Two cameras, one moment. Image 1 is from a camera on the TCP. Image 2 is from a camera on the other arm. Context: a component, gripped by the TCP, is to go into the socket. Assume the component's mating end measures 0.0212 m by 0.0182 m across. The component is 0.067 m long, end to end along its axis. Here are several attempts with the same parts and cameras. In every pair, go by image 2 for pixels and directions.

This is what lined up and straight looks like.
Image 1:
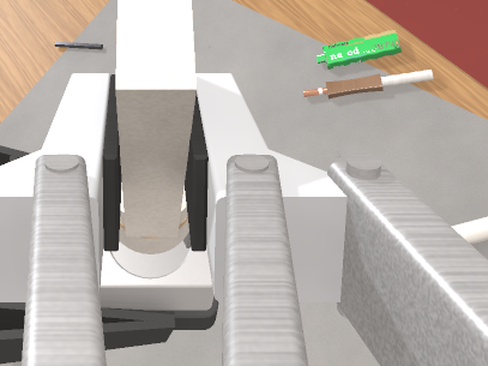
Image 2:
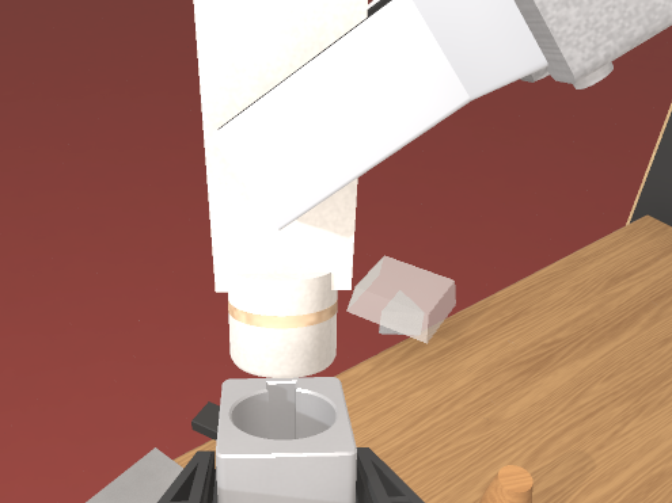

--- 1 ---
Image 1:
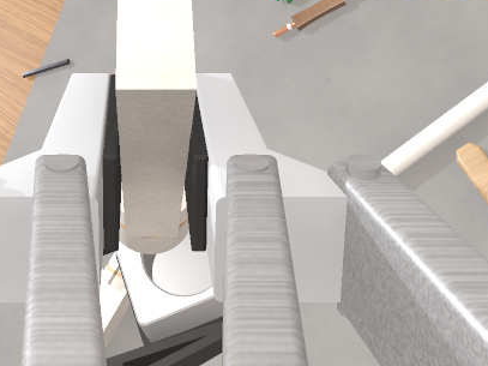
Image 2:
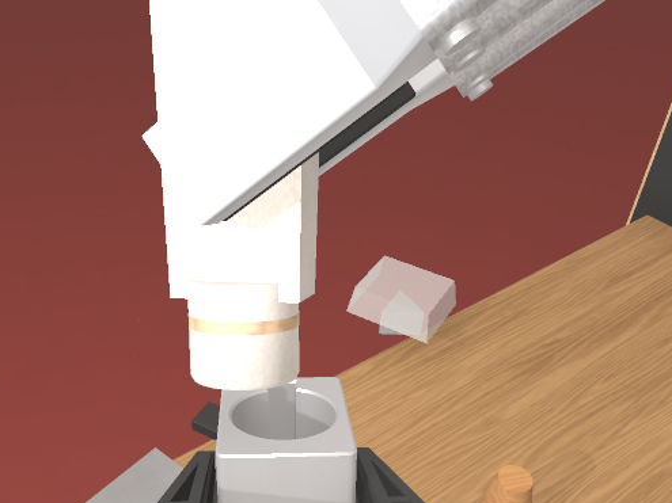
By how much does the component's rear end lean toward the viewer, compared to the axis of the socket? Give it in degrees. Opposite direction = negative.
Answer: -10
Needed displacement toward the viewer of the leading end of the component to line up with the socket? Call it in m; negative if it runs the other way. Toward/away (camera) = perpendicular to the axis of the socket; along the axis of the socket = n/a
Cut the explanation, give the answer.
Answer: -0.0041
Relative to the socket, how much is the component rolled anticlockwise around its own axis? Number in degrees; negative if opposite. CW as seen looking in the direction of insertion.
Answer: -18

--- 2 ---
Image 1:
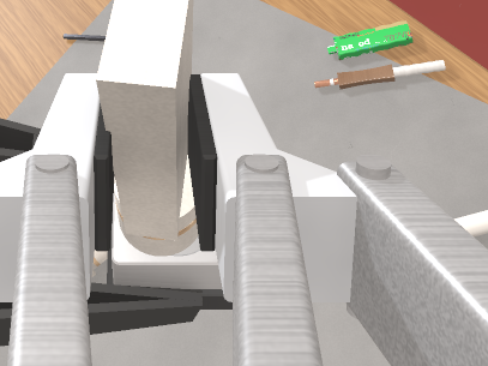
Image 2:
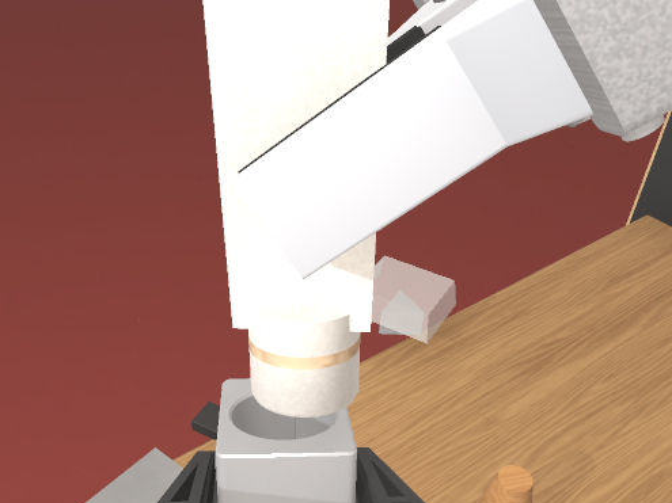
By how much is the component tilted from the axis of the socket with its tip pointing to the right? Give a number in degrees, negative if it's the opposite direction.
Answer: +1
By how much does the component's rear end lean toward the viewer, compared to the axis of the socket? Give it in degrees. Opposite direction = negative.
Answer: +3
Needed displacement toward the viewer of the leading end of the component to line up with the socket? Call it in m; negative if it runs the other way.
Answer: -0.0036
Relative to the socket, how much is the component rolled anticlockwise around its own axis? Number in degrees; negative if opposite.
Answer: -9
